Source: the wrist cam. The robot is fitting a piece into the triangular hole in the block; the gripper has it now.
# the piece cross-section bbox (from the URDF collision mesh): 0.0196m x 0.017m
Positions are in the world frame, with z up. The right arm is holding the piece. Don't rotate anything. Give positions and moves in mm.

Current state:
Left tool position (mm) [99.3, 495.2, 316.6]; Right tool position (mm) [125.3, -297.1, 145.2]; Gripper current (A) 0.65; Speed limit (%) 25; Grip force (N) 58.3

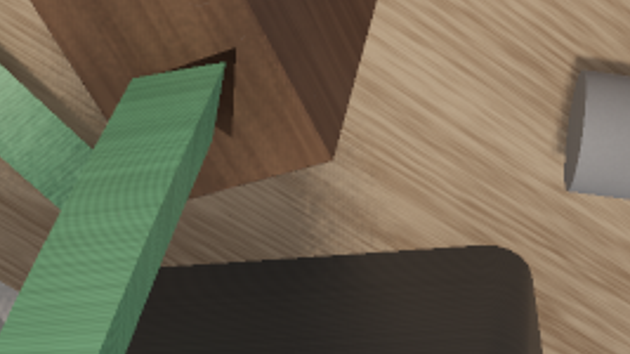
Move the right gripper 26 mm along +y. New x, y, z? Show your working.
Now at [125.3, -297.1, 145.2]
Move by [0.0, 26.0, 0.0]
x: 125.3 + 0.0 = 125.3
y: -297.1 + 26.0 = -271.1
z: 145.2 + 0.0 = 145.2
So: [125.3, -271.1, 145.2]
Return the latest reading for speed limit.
25%
